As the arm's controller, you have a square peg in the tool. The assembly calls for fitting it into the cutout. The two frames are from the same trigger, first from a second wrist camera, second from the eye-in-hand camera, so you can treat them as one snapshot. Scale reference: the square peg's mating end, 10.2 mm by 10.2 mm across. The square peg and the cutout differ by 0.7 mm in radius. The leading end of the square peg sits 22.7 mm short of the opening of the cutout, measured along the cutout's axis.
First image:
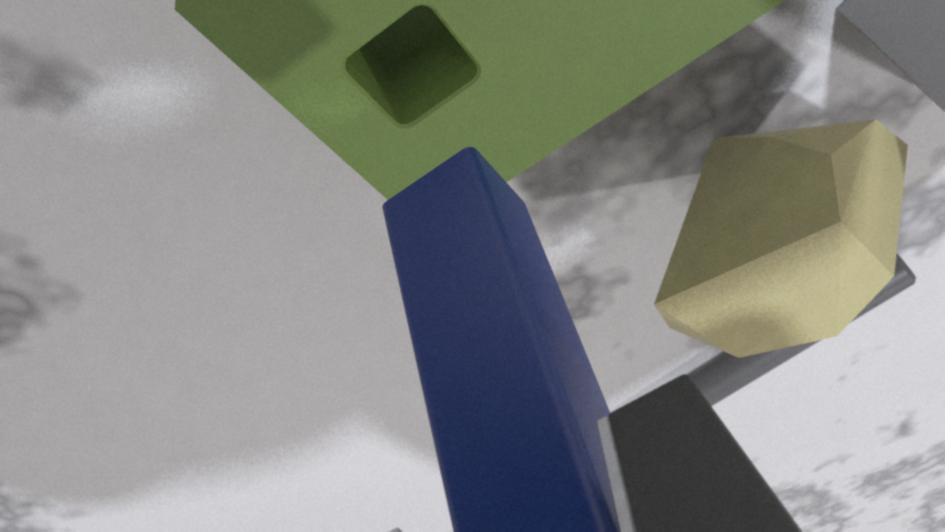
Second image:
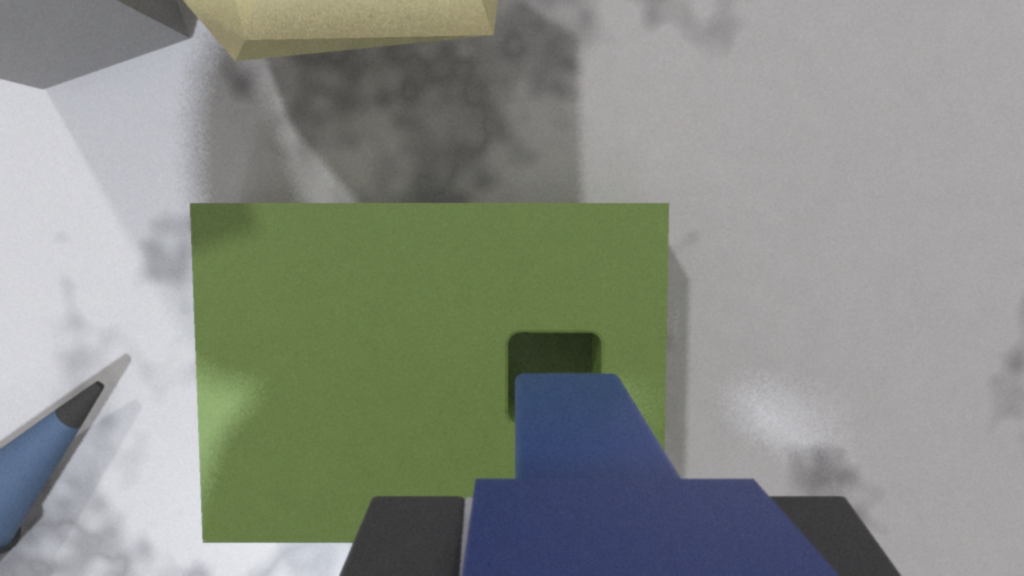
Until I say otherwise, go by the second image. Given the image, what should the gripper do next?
It's lined up and straight, so slide it straight in.
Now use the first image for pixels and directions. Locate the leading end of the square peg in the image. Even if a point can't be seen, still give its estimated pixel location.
[455, 204]
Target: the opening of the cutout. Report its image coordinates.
[413, 69]
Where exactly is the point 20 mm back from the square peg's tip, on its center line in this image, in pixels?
[510, 379]
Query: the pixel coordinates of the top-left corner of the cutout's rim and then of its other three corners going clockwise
[339, 65], [424, 0], [483, 74], [403, 130]
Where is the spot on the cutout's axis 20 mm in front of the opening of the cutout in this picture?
[449, 184]
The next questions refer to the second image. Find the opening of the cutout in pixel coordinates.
[554, 379]
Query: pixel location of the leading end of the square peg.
[567, 424]
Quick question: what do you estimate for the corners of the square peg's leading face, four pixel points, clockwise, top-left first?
[514, 372], [620, 372], [619, 475], [514, 475]
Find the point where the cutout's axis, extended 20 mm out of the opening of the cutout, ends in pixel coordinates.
[564, 419]
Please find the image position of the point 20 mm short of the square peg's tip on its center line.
[584, 494]
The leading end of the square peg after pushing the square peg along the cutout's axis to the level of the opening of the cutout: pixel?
[555, 377]
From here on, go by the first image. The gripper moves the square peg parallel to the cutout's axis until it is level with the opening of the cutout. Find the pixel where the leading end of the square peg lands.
[413, 71]
